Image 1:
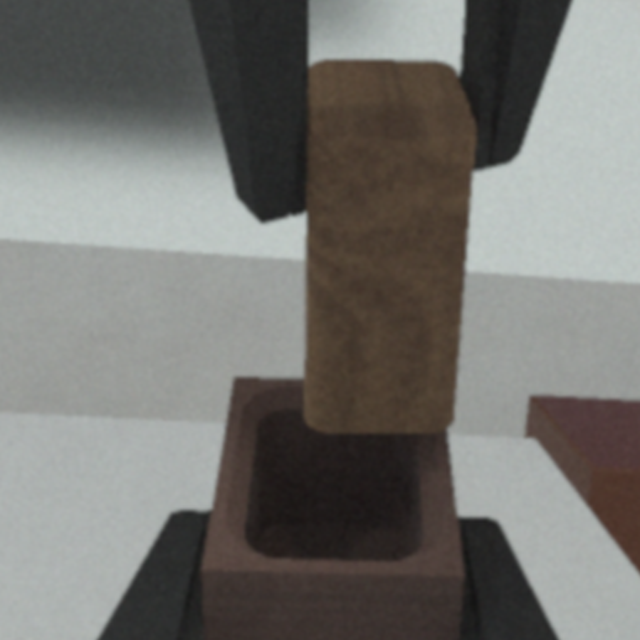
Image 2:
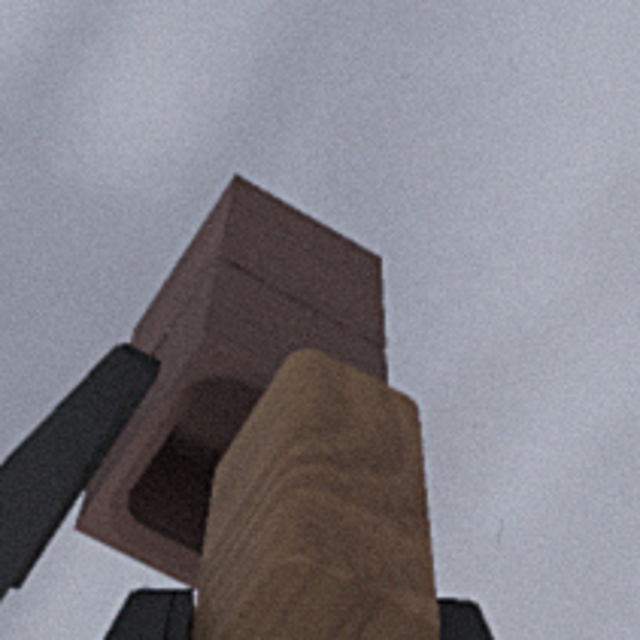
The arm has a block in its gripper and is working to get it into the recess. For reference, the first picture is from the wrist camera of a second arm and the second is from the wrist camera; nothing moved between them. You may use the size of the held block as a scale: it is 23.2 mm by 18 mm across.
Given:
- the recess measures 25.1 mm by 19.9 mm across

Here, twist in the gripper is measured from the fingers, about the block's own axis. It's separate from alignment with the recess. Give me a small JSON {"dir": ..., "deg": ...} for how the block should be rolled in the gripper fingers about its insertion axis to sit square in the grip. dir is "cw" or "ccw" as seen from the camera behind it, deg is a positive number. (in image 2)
{"dir": "ccw", "deg": 27}
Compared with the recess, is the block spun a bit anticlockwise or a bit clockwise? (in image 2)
anticlockwise
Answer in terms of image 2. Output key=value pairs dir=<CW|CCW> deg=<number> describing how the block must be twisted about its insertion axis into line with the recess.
dir=CW deg=2
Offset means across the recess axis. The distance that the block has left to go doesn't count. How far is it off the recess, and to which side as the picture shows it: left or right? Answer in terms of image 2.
10.1 mm to the right
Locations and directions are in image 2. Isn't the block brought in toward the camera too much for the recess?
Yes
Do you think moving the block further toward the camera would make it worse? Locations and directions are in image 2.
Yes
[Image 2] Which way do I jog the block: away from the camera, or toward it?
away
